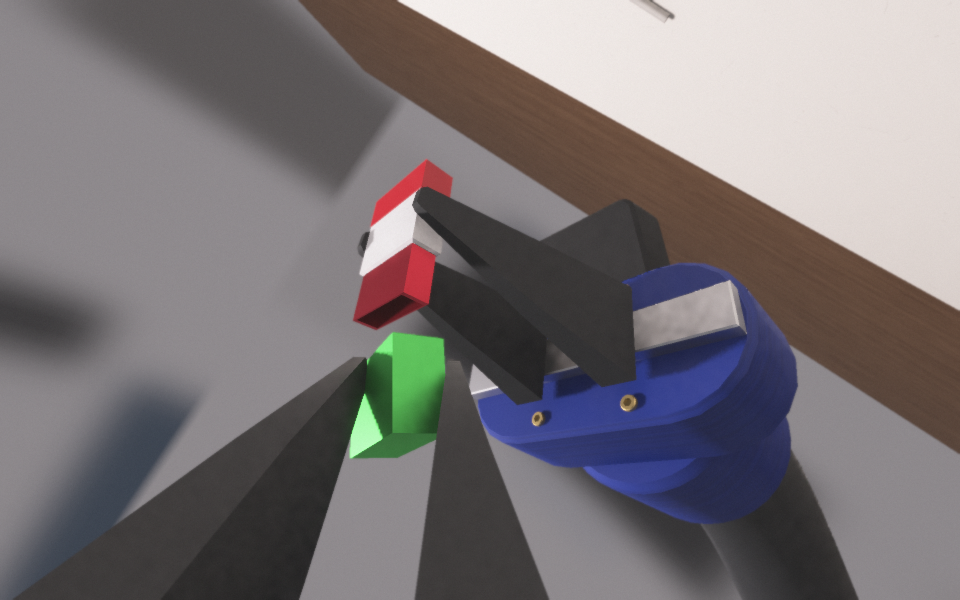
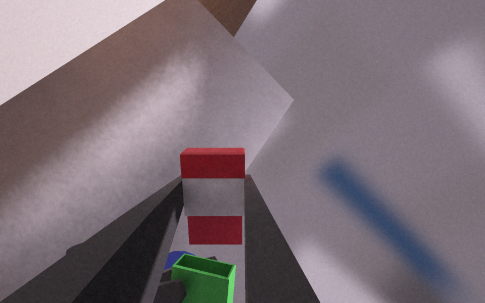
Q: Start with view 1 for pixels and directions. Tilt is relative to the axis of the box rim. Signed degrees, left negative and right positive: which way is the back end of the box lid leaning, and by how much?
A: +10°
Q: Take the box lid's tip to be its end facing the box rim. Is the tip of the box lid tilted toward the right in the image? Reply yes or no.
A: no
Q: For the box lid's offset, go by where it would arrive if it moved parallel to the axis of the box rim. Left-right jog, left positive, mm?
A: 3.1 mm
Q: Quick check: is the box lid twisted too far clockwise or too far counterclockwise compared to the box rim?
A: counterclockwise
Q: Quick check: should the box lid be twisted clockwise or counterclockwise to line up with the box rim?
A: clockwise
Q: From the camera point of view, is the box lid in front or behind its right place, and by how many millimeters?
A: In front, 4.3 mm
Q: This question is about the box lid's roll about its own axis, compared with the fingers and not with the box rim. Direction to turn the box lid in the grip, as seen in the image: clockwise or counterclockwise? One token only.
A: counterclockwise
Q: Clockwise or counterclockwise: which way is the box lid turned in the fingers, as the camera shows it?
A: clockwise
